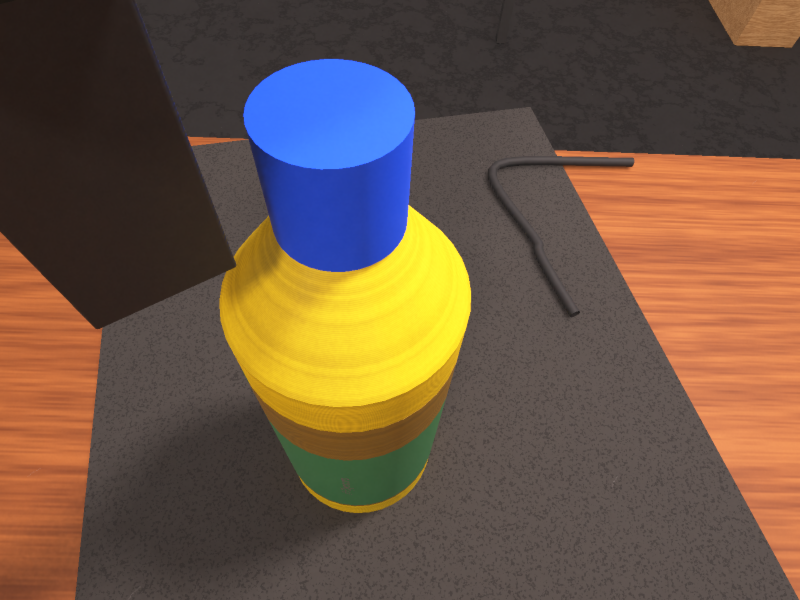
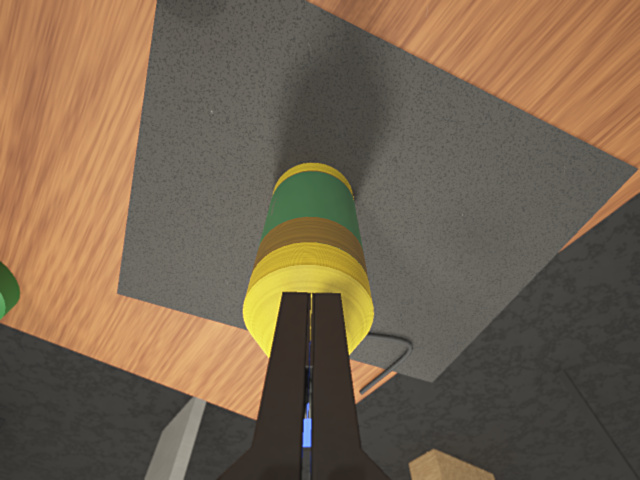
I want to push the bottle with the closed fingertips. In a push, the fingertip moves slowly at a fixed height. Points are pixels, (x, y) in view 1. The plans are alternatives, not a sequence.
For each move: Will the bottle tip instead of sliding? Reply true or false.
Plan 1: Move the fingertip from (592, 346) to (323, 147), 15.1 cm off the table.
true
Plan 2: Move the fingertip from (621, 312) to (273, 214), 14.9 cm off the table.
true
